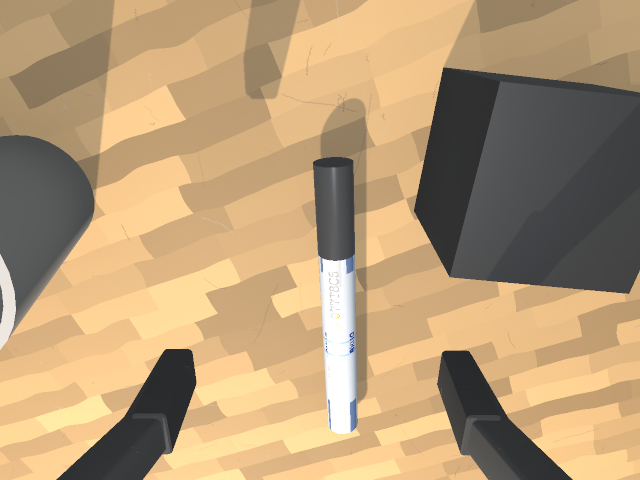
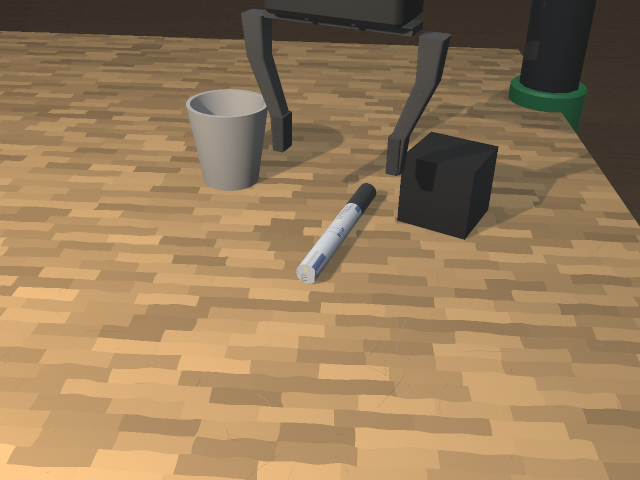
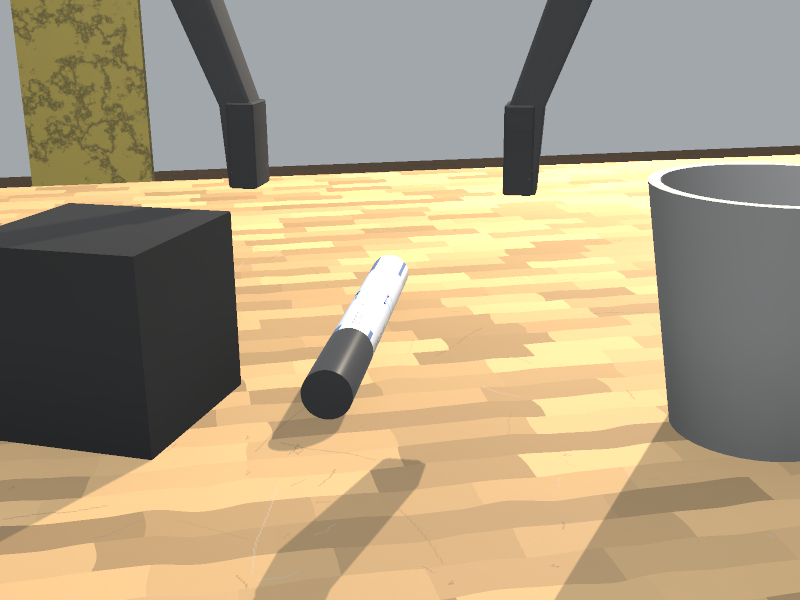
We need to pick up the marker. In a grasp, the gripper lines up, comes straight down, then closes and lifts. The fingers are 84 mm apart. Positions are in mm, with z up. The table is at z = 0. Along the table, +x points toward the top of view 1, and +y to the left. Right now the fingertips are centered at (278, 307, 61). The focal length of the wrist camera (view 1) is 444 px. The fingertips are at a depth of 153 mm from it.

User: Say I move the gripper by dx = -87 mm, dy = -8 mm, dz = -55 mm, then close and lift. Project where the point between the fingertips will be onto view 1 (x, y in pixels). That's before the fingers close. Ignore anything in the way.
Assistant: (332, 425)

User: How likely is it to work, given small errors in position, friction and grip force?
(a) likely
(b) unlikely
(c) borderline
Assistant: c

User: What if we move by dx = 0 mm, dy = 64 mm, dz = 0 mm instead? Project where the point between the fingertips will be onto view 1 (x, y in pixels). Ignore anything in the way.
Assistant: (132, 367)

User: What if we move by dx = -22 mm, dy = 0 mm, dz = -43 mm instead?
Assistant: (317, 341)

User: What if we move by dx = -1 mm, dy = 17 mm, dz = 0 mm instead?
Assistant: (267, 369)
